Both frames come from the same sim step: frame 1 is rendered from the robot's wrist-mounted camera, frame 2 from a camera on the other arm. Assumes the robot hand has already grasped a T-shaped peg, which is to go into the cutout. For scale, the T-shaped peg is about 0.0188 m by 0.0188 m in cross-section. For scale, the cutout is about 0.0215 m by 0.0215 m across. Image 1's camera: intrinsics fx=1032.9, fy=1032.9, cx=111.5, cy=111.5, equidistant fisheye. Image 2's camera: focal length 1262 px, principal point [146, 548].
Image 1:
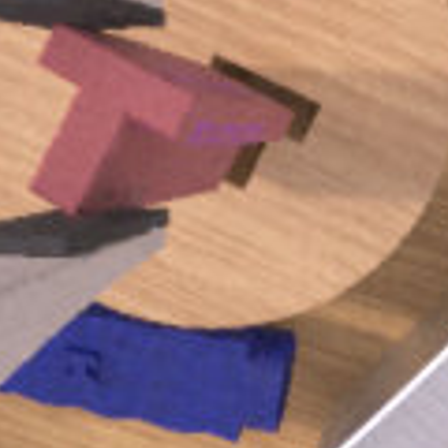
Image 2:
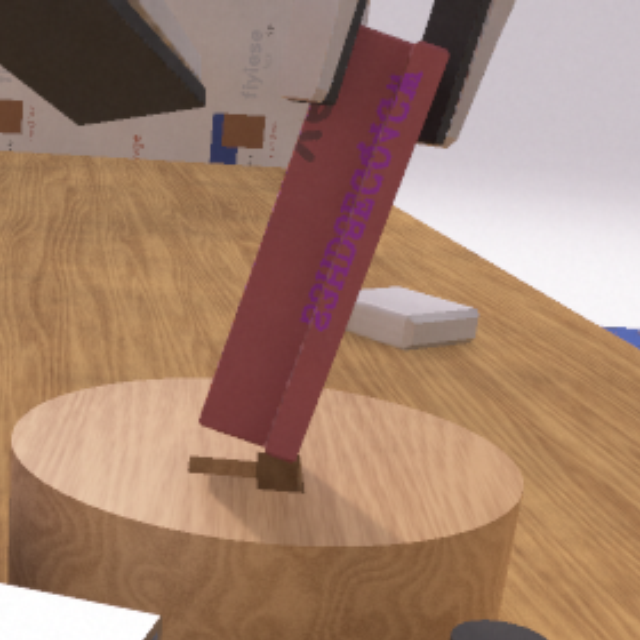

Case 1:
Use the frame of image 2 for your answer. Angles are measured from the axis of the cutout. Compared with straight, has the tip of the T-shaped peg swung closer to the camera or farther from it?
closer

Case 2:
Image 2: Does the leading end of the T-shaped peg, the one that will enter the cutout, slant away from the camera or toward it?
toward

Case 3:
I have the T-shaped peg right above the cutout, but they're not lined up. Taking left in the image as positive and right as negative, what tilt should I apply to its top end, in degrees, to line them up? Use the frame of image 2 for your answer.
14.2°

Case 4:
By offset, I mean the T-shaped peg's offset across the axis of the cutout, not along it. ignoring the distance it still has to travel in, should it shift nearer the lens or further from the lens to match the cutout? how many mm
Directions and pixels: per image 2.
nearer the lens, 2.3 mm

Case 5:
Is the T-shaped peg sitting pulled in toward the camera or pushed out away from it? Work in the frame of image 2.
Pushed out away from the camera, 2.3 mm.
